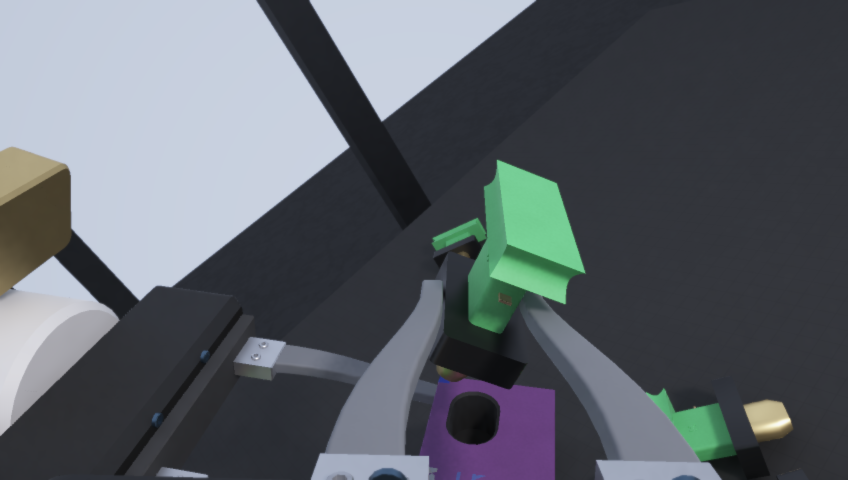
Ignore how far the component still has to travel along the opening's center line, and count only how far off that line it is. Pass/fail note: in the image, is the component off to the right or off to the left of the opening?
Off to the left
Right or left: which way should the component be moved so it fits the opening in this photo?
right
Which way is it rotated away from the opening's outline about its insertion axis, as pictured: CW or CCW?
CCW
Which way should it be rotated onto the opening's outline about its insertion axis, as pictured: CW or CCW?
CW
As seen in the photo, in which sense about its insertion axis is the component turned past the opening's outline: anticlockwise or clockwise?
anticlockwise
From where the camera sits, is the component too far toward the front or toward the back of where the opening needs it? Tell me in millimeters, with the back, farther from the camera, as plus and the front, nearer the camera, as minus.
+1.0 mm
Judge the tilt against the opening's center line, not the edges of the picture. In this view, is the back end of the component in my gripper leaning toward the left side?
No
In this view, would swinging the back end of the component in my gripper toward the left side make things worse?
No
